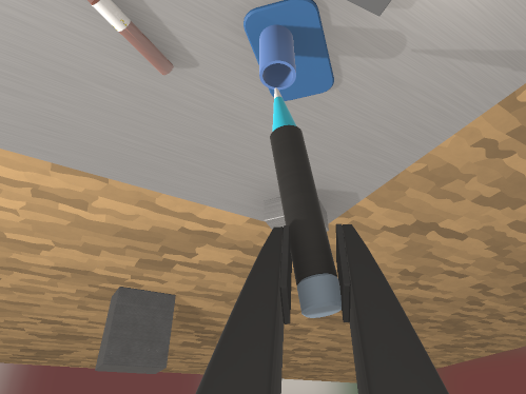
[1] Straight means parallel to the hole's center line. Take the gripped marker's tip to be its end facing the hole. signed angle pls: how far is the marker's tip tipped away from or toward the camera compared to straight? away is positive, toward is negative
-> -2°
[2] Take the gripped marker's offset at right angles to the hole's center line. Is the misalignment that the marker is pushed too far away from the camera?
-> Yes
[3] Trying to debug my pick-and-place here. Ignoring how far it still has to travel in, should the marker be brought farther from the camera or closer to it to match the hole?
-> Closer
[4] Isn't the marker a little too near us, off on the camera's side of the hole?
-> No
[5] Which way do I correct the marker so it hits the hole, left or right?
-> right
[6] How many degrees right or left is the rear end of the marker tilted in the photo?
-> 7° right.
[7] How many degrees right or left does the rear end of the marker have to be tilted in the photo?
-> 7° left.
